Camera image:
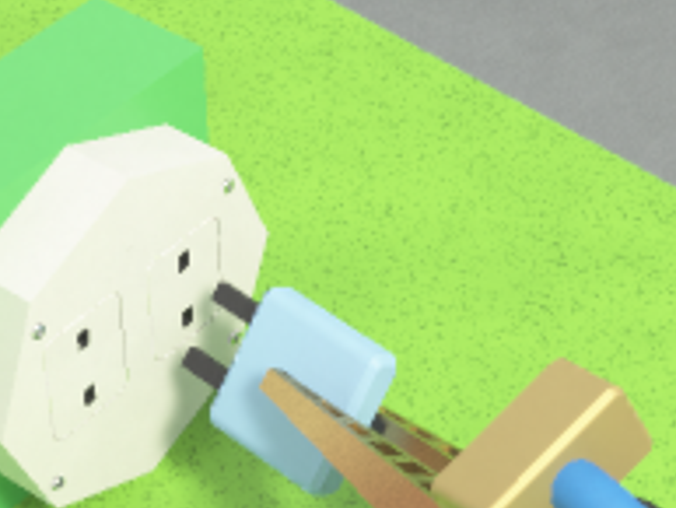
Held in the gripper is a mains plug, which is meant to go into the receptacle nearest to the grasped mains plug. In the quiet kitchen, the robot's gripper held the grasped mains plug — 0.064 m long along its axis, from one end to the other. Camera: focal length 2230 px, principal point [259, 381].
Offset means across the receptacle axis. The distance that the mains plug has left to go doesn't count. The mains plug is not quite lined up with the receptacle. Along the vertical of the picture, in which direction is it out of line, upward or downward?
Downward
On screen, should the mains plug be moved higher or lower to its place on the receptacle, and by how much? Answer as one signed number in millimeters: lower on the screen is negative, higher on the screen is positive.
+6.2 mm
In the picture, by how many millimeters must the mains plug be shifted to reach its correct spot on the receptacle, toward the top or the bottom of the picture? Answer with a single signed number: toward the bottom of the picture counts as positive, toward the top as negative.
-6.2 mm
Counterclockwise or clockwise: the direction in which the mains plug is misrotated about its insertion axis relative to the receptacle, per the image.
clockwise
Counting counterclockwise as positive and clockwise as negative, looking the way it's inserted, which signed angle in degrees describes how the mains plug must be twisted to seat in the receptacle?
37°
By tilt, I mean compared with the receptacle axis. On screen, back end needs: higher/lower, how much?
Higher, 5°
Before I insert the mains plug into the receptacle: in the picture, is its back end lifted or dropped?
Dropped
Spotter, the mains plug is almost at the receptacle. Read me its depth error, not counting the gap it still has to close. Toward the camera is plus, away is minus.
-7.8 mm
